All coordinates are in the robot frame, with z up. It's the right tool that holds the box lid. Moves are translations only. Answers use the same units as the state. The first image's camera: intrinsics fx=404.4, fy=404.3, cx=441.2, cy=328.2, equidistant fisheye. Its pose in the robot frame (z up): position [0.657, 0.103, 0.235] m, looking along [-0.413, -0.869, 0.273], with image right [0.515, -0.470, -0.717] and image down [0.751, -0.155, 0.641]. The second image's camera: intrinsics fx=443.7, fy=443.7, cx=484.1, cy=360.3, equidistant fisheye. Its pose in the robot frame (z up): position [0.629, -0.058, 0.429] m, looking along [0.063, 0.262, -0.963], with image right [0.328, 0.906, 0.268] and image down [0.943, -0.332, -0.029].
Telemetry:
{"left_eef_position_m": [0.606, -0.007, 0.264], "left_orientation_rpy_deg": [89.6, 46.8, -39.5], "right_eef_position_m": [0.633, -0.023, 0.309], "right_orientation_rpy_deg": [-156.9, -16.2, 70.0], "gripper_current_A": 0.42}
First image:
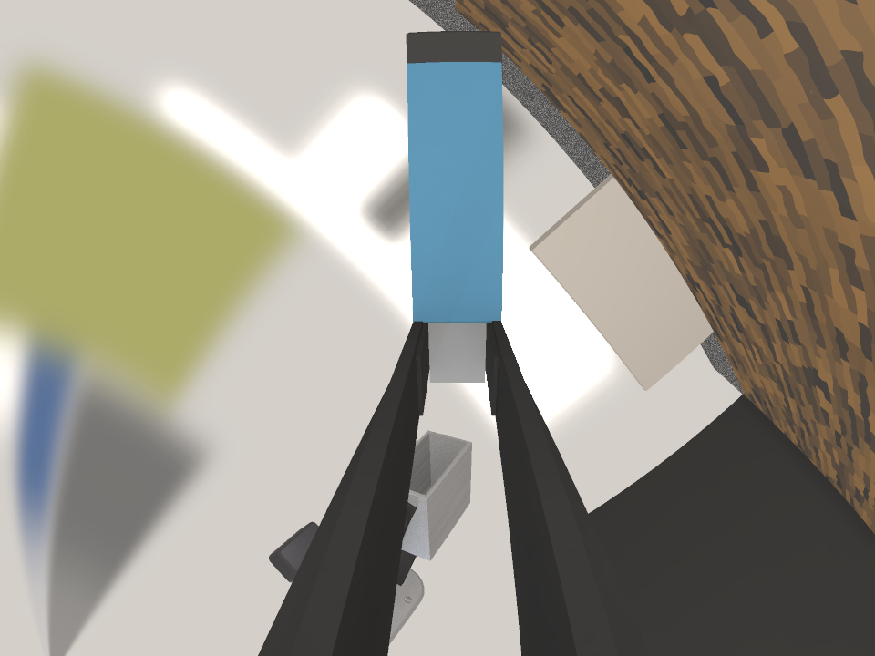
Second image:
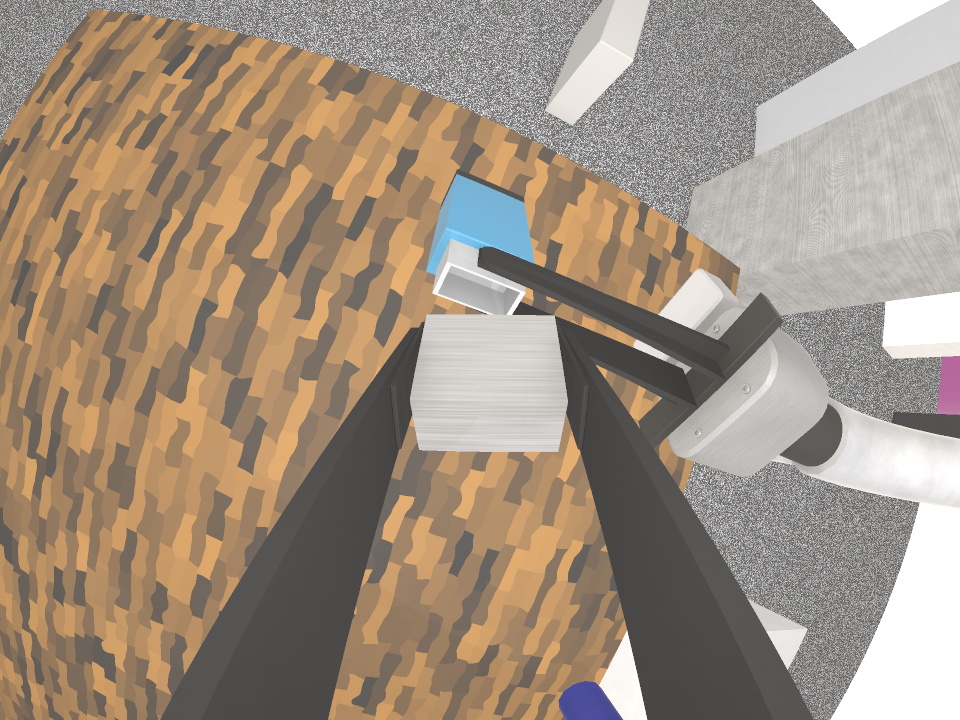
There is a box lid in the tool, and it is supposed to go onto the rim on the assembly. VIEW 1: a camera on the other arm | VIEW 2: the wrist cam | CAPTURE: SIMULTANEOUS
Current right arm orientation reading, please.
[-156.9, -16.2, 70.0]
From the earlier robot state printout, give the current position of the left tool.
[0.606, -0.007, 0.264]
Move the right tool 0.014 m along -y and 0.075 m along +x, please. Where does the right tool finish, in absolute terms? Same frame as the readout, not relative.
[0.708, -0.037, 0.309]
